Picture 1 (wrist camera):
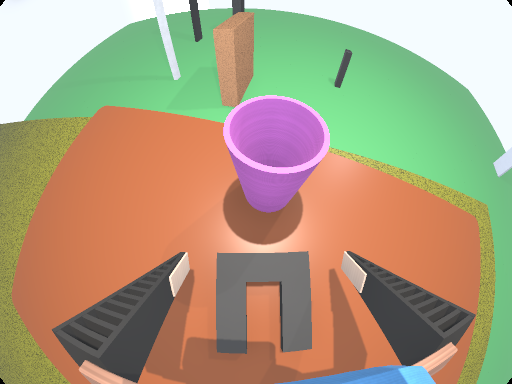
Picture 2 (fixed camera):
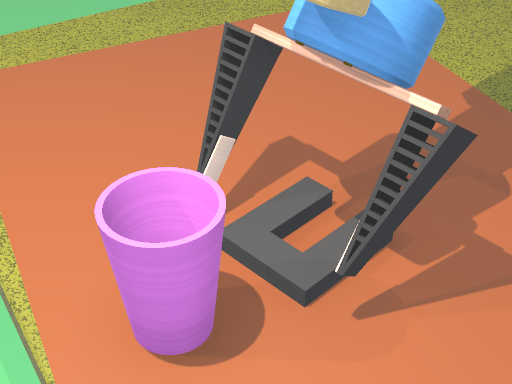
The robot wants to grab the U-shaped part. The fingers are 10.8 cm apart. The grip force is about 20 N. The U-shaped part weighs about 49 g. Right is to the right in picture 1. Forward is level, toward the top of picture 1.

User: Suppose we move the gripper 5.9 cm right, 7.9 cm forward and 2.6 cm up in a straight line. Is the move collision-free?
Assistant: No.
